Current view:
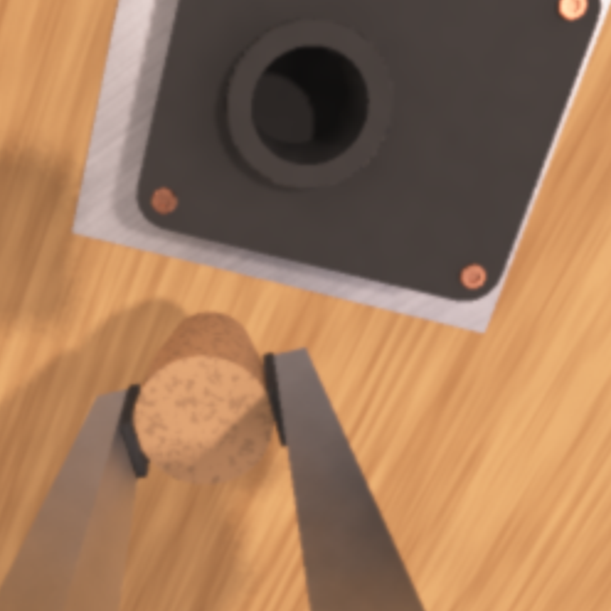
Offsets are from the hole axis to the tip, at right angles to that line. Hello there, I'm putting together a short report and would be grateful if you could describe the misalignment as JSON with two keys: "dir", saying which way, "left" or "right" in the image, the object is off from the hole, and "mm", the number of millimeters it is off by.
{"dir": "left", "mm": 15.9}
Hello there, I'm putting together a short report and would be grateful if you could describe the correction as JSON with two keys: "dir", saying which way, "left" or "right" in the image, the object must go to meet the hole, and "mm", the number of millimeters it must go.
{"dir": "right", "mm": 15.9}
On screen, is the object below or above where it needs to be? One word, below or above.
below
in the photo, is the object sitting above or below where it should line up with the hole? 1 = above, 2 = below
2
